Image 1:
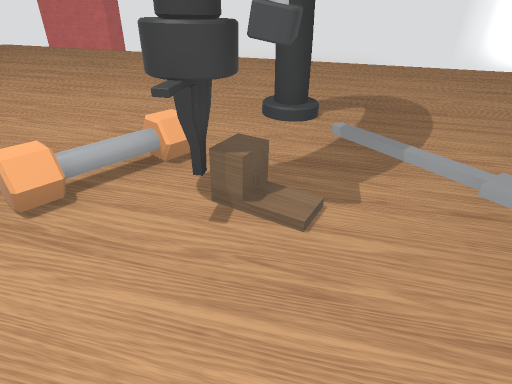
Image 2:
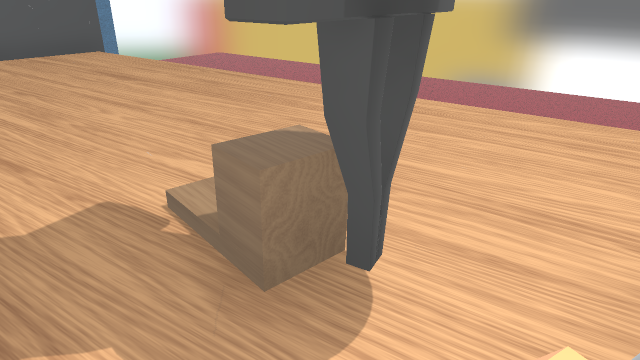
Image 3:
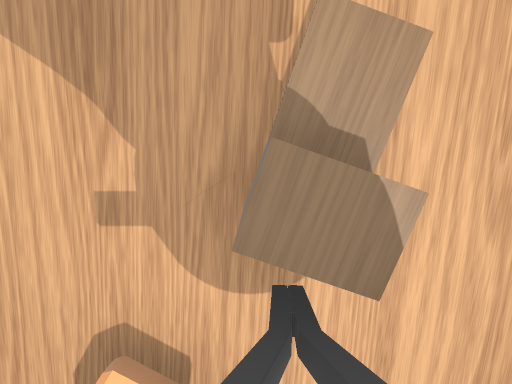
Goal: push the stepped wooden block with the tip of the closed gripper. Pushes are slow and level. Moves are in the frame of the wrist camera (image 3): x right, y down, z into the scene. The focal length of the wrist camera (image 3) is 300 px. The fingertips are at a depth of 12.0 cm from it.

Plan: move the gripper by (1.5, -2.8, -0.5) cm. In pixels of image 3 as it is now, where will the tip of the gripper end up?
(328, 226)

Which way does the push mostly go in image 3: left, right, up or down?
up

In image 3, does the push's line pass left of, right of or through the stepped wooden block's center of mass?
Right of it

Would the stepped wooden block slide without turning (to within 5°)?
No
